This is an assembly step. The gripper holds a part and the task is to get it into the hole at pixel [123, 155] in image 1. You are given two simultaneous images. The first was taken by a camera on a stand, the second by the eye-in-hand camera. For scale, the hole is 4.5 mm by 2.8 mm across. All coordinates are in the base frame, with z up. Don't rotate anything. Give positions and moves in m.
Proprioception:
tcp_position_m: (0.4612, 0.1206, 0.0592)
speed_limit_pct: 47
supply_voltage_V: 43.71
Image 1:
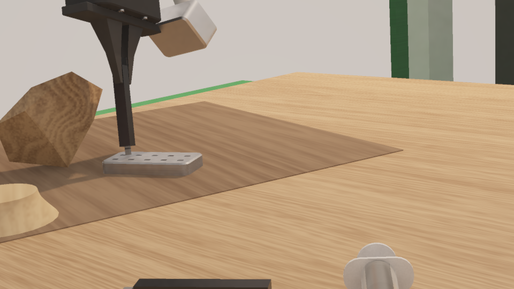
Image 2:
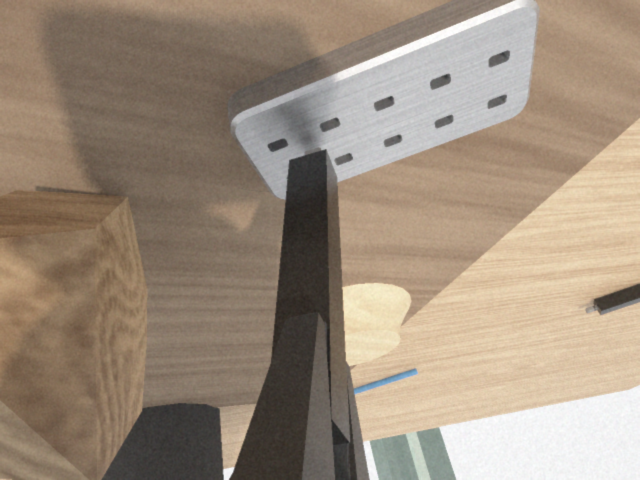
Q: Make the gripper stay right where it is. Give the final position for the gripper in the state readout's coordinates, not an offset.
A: (0.4612, 0.1206, 0.0592)
